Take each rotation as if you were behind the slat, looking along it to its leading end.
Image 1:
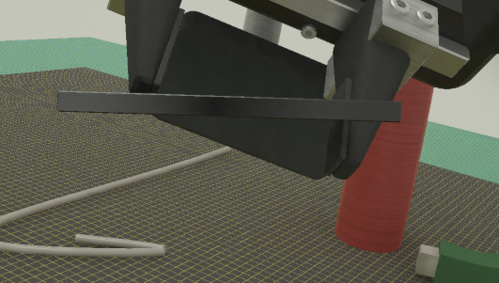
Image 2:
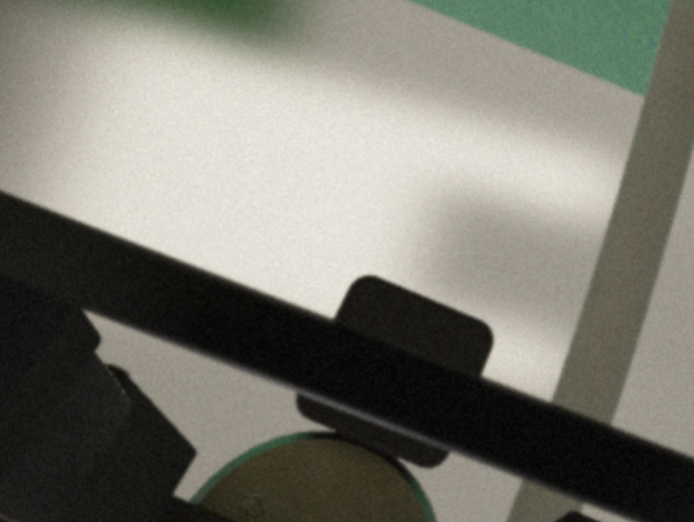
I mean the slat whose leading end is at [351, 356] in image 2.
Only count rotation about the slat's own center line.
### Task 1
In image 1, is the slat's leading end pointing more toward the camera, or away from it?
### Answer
Toward

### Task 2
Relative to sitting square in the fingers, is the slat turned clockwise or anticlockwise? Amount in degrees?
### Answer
20° clockwise
